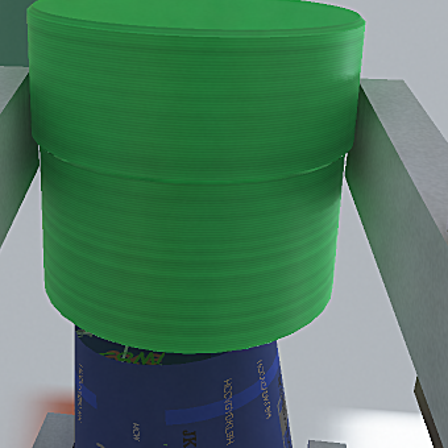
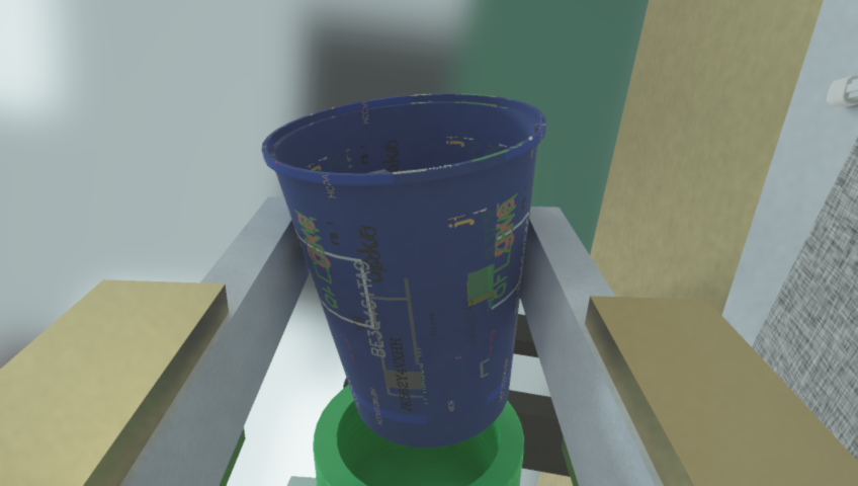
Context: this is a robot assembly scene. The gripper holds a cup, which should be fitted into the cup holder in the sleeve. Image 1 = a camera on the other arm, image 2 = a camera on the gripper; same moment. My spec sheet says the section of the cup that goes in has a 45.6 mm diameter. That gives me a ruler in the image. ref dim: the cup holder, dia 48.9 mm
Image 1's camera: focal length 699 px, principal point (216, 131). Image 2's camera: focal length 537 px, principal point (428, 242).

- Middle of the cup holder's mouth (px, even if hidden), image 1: (189, 272)
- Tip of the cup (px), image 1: (173, 310)
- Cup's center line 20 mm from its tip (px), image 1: (179, 386)
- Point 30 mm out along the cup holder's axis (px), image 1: (186, 388)
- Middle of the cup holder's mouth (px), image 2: (418, 429)
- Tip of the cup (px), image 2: (431, 386)
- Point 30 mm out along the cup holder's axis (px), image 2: (418, 346)
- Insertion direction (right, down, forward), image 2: [-0.01, 0.90, 0.43]
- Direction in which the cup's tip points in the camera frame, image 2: [0.08, 0.88, 0.46]
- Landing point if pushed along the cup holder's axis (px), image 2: (431, 418)
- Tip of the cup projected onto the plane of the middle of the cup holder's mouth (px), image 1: (174, 262)
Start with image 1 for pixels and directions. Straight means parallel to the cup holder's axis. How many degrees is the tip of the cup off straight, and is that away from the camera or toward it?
3°, away from the camera
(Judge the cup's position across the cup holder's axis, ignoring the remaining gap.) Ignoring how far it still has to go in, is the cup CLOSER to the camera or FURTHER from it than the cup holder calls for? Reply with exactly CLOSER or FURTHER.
FURTHER
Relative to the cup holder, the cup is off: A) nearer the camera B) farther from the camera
B
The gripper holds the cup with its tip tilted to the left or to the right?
The tip is tilted to the left.
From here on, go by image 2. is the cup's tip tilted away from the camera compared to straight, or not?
yes
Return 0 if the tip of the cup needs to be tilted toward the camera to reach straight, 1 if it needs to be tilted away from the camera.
0
